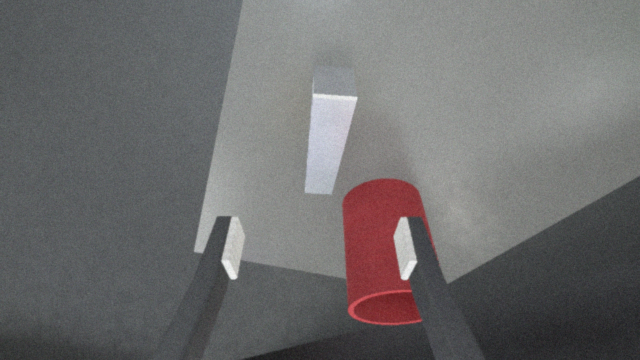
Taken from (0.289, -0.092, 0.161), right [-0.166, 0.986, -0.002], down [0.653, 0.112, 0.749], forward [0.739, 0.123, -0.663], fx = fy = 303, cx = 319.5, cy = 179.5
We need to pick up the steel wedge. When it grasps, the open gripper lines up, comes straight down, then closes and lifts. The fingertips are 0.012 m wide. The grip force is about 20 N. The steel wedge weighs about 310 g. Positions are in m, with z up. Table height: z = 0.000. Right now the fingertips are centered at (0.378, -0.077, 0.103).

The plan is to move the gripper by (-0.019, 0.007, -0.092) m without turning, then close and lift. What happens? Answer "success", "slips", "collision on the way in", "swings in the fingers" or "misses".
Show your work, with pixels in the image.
Open fingertips: (287, 53) and (393, 53)
Their height above the table: 0.011 m
Way in: clear.
Between the pads: nothing. They close 0.005 m to the side of it.
Answer: misses

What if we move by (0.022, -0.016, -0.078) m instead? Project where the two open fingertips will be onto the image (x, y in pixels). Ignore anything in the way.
(237, 126) and (333, 127)

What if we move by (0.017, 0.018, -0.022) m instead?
(292, 209) and (414, 209)
